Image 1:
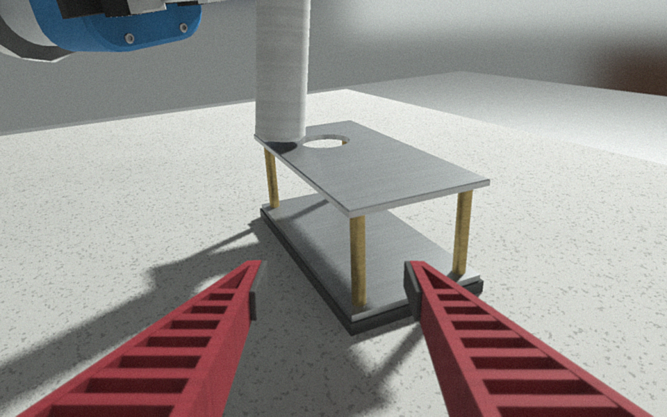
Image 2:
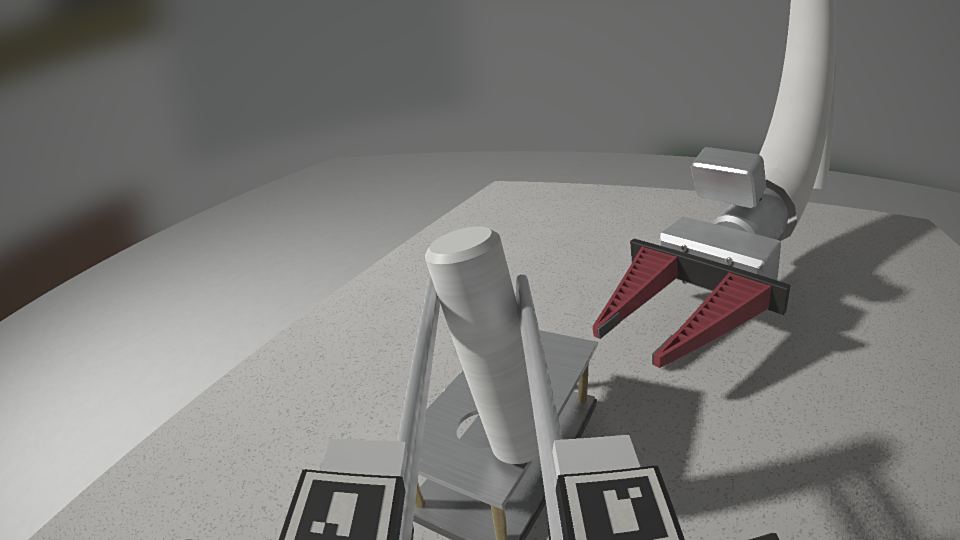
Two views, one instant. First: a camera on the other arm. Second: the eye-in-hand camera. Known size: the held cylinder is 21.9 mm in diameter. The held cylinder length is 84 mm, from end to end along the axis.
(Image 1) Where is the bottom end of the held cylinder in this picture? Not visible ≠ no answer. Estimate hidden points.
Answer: (280, 138)
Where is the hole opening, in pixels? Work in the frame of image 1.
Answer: (324, 140)
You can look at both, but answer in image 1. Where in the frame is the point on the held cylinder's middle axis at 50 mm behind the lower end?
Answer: (282, 16)
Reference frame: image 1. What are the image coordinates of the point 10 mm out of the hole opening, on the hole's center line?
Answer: (323, 118)
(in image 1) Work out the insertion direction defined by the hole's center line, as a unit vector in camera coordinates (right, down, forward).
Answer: [0.04, 0.91, 0.40]
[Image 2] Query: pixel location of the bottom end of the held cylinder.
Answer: (521, 445)
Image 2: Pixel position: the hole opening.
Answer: (483, 427)
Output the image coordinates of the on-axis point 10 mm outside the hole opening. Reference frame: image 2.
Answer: (480, 410)
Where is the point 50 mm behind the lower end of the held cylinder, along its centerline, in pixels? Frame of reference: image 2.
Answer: (489, 339)
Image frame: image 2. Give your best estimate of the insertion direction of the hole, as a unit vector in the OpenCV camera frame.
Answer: [0.10, 0.90, 0.43]
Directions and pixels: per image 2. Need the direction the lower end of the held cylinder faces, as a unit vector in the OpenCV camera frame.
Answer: [0.25, 0.88, 0.41]
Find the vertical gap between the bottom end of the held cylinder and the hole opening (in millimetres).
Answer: 3 mm
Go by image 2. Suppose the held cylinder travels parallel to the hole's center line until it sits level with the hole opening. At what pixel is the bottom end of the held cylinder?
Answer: (521, 449)
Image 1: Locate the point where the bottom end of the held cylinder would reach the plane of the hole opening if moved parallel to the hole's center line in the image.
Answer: (280, 144)
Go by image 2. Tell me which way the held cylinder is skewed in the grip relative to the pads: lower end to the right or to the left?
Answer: right
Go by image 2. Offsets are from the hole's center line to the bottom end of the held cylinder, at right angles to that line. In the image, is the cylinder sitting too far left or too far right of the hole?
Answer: Right
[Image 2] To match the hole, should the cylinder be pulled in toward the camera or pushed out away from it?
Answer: Pushed out
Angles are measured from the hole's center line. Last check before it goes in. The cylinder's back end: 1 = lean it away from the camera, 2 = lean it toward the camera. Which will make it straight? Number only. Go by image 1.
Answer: 2
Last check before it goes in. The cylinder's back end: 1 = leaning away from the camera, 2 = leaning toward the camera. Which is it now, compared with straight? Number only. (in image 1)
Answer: 1
